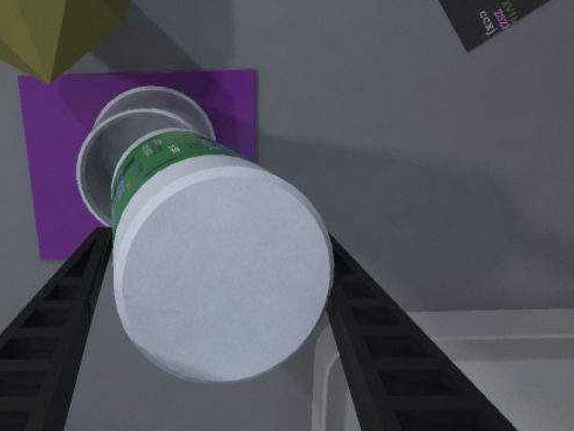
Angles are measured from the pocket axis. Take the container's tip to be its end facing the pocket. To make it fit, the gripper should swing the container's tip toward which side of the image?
Right
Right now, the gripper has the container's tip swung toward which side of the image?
Left
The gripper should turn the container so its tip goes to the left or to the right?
So the tip goes to the right.
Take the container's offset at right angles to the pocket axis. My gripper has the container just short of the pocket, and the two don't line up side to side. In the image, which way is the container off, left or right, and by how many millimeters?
Right, 14 mm
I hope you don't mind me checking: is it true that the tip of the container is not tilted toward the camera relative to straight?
Yes
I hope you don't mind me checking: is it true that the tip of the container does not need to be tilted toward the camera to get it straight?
No
